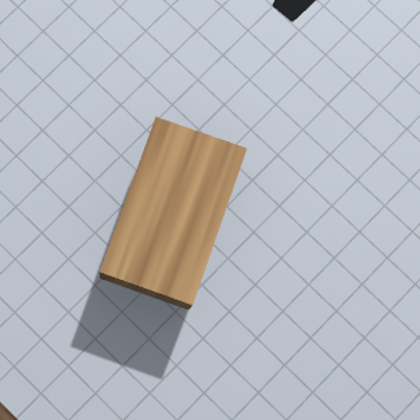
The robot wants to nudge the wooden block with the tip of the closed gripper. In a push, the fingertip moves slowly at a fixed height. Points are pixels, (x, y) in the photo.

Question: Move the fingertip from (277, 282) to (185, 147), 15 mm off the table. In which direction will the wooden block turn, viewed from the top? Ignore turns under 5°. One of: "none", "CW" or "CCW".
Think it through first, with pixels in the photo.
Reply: In the photo, it goes mostly up.
The center of mass is at (172, 214).
The push's line passes right of the center of mass.
Pushing up, right of the center of mass, turns it counterclockwise.
Answer: CCW
